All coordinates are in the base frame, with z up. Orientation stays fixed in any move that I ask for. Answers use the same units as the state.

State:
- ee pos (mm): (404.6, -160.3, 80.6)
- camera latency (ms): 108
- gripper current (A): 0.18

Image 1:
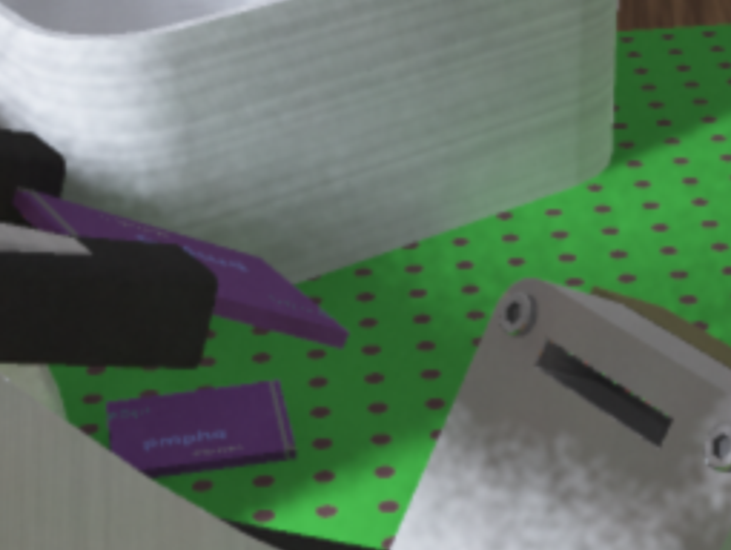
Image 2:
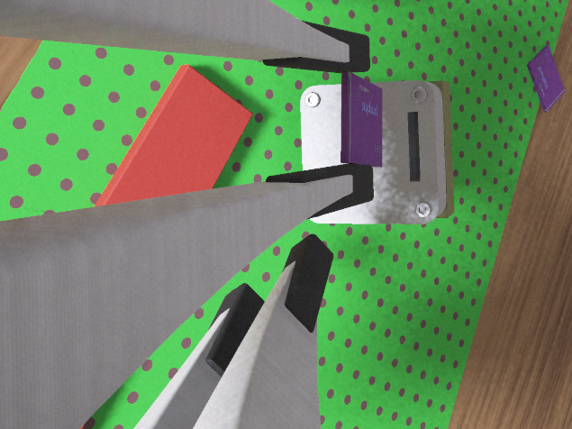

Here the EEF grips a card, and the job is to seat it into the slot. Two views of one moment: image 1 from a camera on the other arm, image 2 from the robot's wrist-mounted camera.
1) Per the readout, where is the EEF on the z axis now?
80.6
